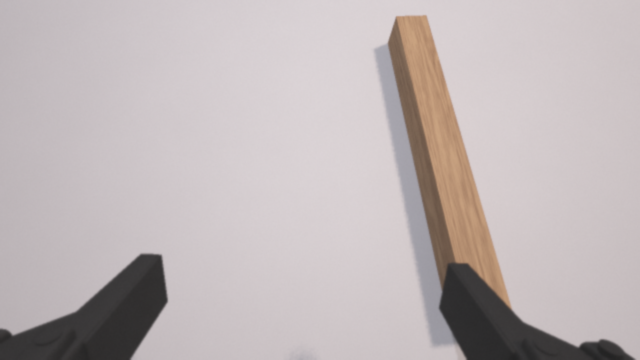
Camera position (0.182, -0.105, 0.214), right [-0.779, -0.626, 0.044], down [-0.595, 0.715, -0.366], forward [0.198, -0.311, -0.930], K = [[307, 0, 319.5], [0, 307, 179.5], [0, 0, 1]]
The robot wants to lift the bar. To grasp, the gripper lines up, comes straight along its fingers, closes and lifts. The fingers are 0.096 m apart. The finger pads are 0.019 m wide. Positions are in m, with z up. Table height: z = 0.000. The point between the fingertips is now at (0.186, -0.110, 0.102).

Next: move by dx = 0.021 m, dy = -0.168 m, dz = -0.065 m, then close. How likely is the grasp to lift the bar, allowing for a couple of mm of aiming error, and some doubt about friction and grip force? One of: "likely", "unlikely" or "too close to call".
too close to call
